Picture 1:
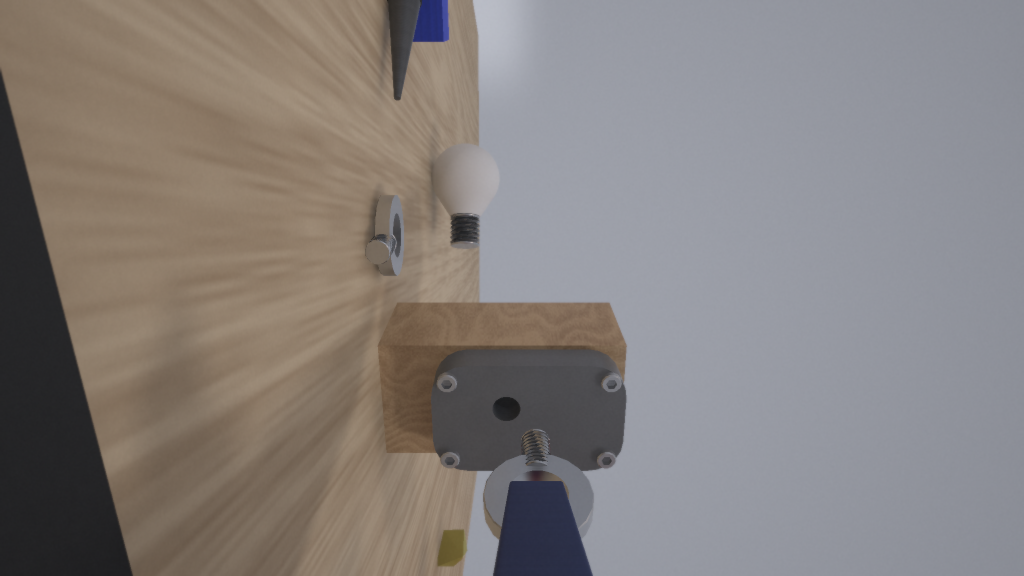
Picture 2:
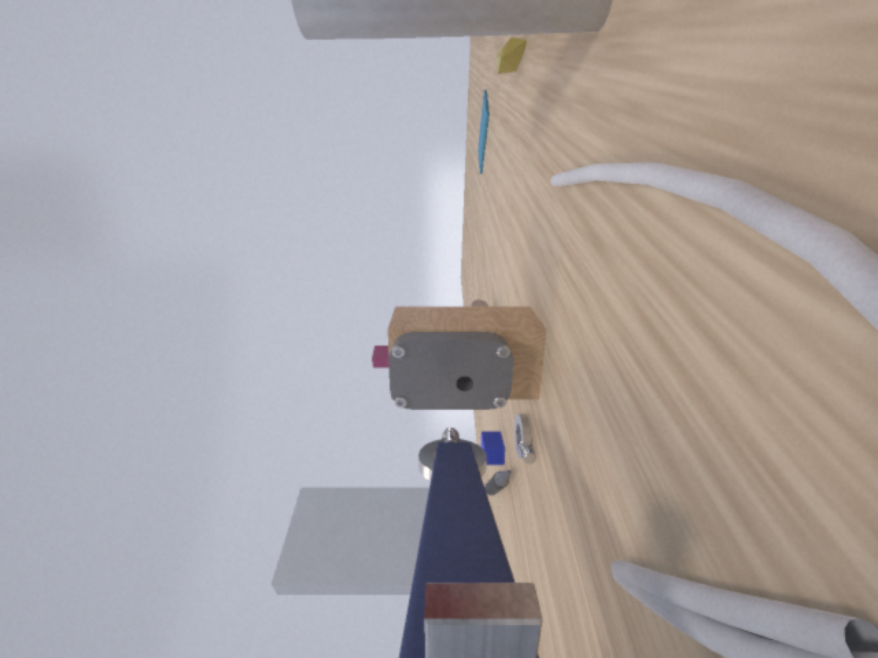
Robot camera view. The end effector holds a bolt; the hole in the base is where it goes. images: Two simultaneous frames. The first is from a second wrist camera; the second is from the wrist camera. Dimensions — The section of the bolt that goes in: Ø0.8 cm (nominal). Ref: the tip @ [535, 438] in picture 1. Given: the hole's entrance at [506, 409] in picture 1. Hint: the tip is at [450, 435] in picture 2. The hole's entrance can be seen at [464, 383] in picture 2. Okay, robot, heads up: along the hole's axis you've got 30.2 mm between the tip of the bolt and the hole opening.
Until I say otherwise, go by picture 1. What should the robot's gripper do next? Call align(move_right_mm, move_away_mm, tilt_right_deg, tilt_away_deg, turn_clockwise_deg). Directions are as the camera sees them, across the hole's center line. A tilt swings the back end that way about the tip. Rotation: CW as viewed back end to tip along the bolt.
align(-8.4, 8.9, 0, -10, 0)
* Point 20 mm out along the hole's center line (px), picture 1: [506, 445]
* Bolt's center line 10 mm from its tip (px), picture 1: [536, 466]
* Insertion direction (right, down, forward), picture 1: [0.00, -0.35, 0.94]
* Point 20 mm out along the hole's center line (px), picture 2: [467, 405]
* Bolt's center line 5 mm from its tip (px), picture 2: [450, 440]
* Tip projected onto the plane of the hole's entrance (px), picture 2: [448, 399]
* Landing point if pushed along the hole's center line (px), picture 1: [531, 384]

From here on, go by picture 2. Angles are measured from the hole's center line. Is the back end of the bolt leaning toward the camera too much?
Yes

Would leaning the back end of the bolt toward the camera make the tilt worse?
Yes
